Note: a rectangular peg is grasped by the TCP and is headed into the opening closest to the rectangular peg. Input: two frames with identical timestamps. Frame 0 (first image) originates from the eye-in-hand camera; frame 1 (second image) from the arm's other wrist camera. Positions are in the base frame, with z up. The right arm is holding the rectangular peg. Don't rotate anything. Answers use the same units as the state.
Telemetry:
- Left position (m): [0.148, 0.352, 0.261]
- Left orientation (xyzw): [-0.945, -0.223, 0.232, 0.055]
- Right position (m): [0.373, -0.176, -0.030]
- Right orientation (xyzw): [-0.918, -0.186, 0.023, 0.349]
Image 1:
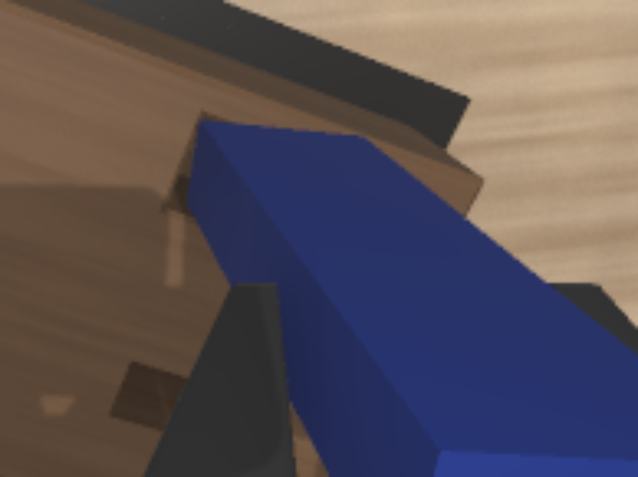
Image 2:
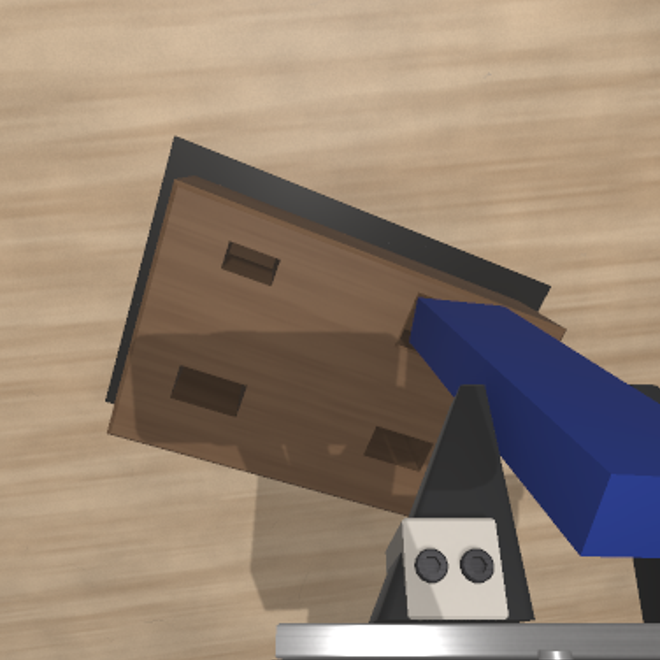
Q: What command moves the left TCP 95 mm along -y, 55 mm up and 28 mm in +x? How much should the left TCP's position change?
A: [0.028, -0.095, 0.055]
